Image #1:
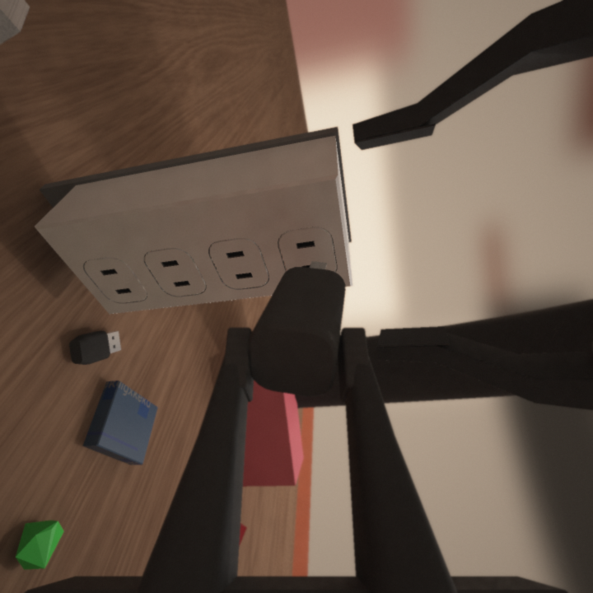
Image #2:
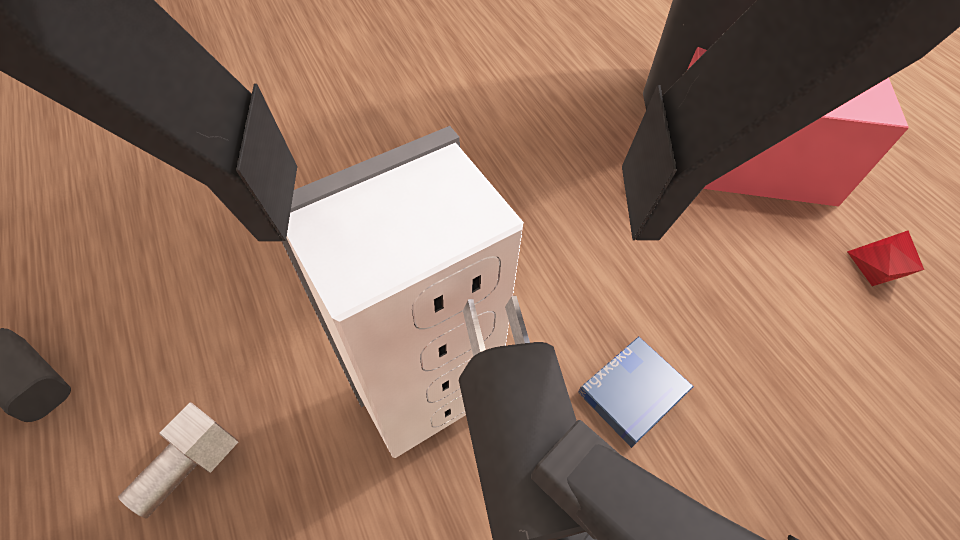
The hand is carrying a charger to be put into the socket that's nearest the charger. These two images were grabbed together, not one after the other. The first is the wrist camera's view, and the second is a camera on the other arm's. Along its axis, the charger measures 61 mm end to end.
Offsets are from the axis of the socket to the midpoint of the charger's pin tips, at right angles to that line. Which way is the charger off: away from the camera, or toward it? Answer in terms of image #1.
away
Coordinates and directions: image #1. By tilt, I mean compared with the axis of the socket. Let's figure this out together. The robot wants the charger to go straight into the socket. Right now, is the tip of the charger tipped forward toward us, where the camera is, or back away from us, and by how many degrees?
Back away from us, 18 degrees.
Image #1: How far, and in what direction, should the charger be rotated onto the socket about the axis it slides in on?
12 degrees counterclockwise
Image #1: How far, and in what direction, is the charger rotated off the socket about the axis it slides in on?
12 degrees clockwise
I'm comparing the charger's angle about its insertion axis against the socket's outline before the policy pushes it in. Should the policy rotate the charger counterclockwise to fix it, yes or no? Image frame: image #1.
Yes.
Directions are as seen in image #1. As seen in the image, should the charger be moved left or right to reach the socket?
Left
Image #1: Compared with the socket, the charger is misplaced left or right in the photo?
Right
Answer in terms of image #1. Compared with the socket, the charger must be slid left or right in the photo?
Left
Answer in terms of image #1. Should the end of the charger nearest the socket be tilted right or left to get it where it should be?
left
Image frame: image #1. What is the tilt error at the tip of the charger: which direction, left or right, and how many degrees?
Right, 7°
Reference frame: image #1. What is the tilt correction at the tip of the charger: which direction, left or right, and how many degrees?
Left, 7°
